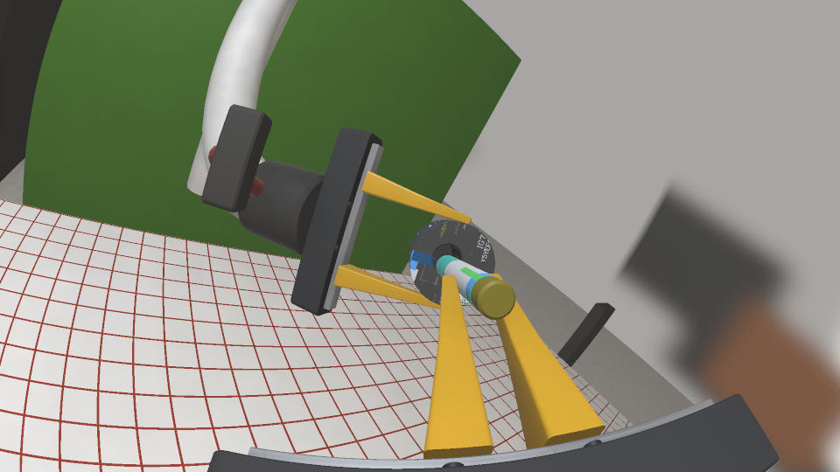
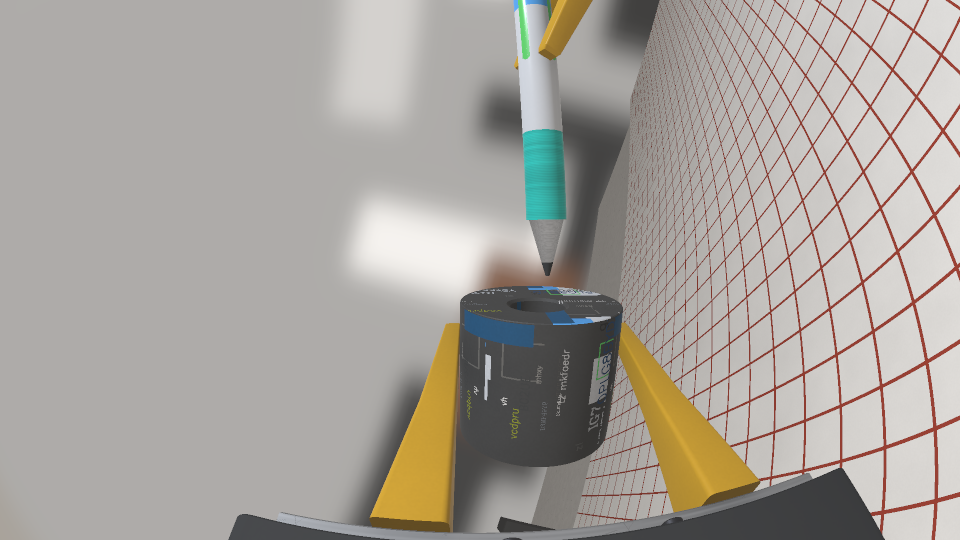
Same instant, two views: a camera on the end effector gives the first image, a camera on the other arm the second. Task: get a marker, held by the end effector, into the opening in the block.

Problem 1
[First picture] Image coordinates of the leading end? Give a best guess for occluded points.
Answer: x=442, y=262
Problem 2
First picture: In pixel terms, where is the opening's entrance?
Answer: x=447, y=259
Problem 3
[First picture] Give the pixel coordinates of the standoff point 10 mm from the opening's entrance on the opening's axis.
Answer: x=449, y=261
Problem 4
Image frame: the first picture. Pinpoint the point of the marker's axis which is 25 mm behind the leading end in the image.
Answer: x=449, y=267
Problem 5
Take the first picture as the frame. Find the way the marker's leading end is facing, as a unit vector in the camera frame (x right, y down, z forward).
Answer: [-0.08, -0.03, 1.00]
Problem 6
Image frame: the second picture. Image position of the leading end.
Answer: x=547, y=275
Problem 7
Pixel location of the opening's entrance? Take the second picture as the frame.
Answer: x=537, y=304
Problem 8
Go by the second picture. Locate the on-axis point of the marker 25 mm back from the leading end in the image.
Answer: x=545, y=199
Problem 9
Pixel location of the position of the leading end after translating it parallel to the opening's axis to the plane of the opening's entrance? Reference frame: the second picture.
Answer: x=546, y=307
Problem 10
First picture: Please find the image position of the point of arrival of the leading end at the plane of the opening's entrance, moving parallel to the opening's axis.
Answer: x=440, y=260
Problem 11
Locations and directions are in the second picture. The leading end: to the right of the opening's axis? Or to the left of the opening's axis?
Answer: right
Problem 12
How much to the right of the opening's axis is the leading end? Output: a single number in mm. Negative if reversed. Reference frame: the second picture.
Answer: 2.8
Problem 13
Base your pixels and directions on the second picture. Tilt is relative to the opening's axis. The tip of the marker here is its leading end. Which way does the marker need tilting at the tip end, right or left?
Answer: Left
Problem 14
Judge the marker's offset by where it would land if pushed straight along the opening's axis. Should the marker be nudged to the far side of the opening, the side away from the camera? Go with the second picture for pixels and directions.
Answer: Yes
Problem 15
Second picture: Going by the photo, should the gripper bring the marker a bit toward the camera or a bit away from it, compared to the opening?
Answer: A bit away from the camera, 4.0 mm.
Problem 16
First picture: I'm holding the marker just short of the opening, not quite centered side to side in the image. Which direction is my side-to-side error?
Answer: Leftward.
